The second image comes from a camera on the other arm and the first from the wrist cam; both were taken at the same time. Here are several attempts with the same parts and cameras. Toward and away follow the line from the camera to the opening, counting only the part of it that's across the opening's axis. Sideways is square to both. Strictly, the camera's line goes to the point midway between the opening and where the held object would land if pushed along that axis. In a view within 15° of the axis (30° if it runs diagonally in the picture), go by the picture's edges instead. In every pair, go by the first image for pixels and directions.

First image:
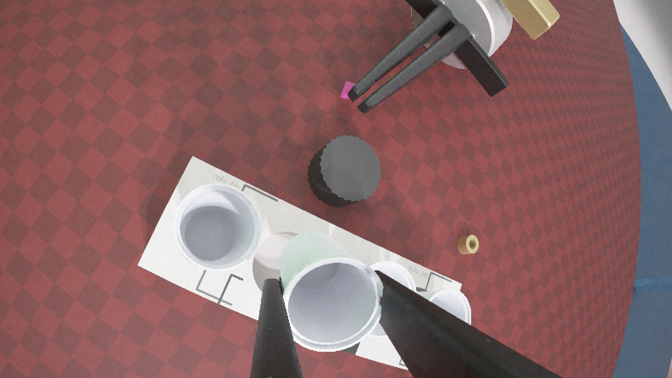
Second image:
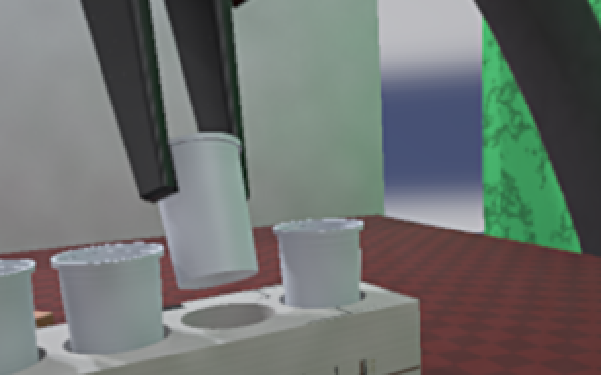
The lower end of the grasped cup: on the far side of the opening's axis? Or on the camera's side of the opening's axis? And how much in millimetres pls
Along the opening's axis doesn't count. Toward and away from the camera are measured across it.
Far side, 6 mm
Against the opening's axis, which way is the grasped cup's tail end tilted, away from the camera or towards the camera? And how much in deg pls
Towards, 10°
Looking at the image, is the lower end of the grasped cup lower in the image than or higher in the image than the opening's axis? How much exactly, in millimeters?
Higher, 3 mm
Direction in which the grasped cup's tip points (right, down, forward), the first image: [-0.06, -0.06, 1.00]

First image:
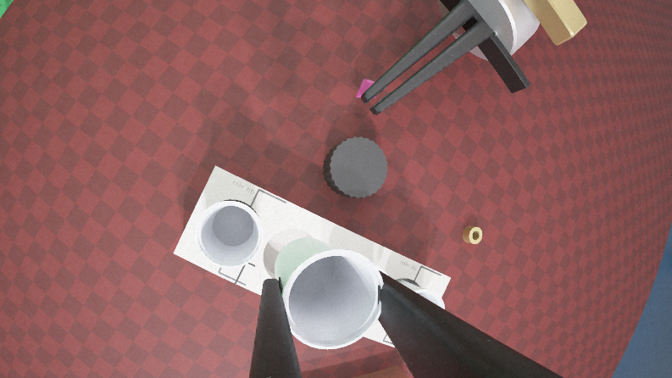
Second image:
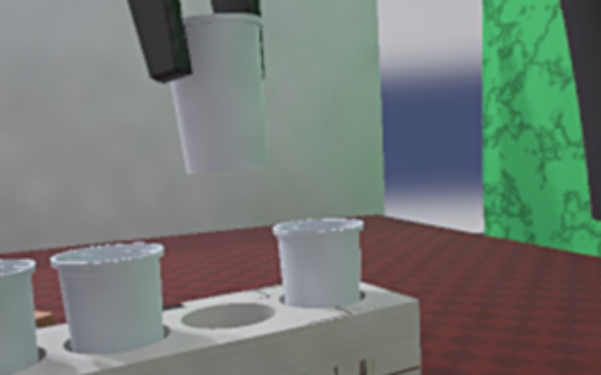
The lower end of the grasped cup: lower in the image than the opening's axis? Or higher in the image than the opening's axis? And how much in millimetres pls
Higher, 5 mm
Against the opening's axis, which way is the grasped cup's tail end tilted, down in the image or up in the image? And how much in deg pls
Down, 1°
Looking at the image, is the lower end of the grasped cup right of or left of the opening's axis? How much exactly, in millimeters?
0 mm
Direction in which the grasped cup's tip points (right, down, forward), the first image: [-0.11, 0.05, 0.99]

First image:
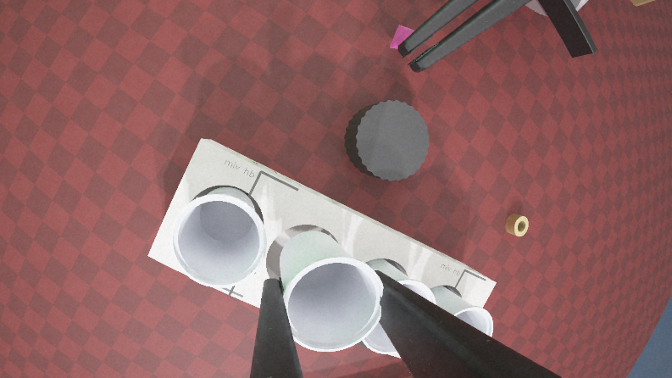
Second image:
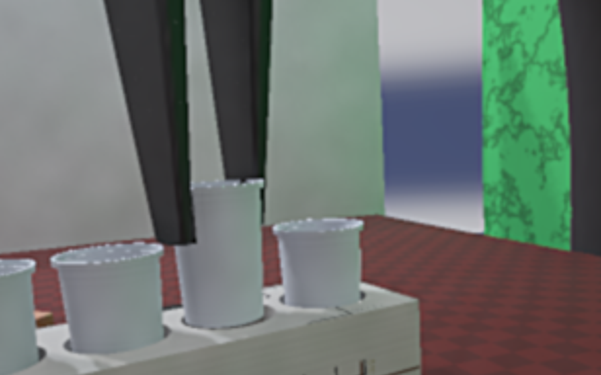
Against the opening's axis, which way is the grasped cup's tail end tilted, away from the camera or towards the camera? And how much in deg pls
0°
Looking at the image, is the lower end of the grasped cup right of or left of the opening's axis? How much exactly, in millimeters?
Right, 3 mm
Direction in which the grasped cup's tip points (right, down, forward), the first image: [-0.06, -0.06, 1.00]

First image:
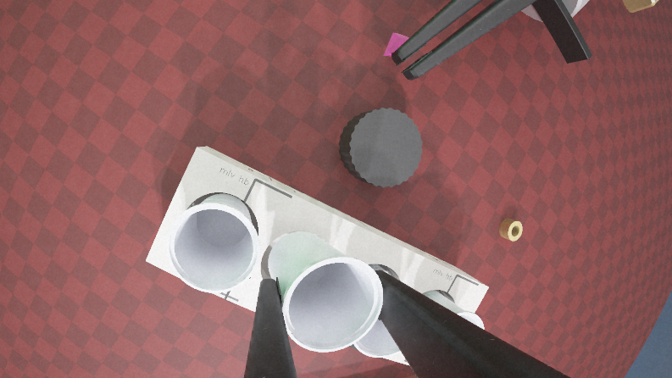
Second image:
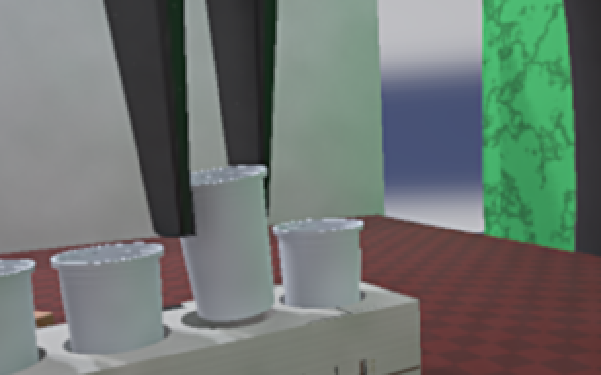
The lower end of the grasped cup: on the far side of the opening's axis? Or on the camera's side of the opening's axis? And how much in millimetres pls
Camera's side, 4 mm
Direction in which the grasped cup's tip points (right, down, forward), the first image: [-0.17, -0.06, 0.98]

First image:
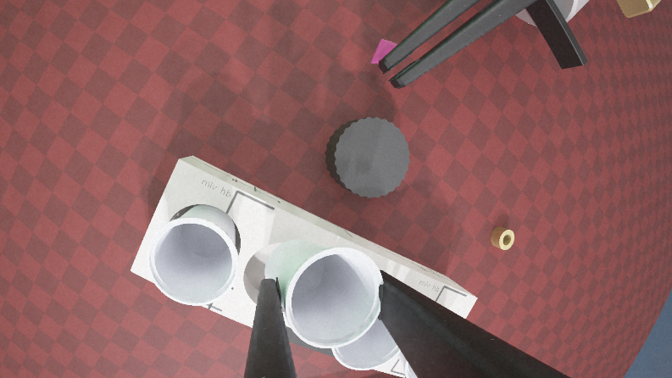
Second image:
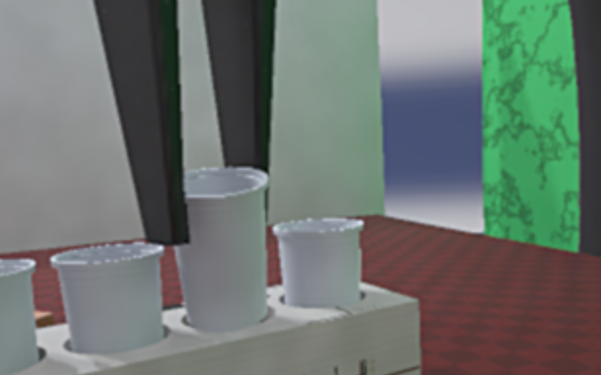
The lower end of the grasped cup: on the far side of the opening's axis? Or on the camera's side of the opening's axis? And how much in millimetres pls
Camera's side, 3 mm
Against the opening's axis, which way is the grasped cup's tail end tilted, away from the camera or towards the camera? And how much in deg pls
Towards, 5°
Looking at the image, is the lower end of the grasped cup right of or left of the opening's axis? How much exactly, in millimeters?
Right, 7 mm
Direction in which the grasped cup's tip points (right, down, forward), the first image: [-0.22, 0.07, 0.97]
